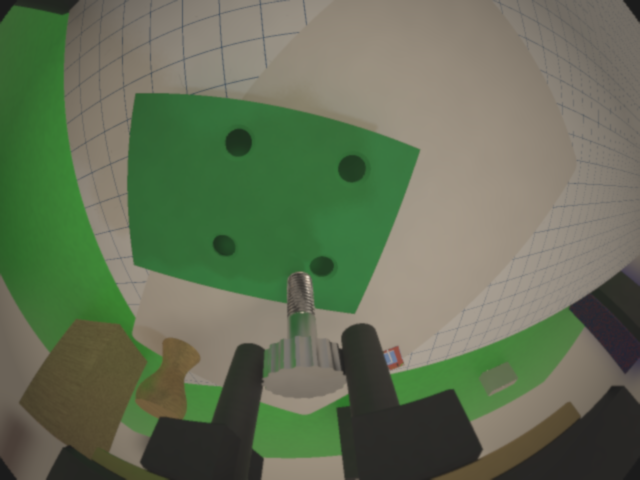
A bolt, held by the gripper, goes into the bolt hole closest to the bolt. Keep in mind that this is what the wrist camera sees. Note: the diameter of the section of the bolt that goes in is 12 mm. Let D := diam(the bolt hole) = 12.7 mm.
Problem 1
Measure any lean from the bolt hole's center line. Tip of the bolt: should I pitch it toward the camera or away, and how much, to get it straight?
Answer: Away, 7°
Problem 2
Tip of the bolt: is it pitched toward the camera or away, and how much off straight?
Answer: Toward, 7°
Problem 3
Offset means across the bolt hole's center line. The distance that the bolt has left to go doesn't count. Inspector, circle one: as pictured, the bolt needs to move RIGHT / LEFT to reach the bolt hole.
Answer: Right
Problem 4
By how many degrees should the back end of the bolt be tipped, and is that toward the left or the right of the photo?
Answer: 2°, toward the left.
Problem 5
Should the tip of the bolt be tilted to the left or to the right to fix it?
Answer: The tip should be tilted to the right.
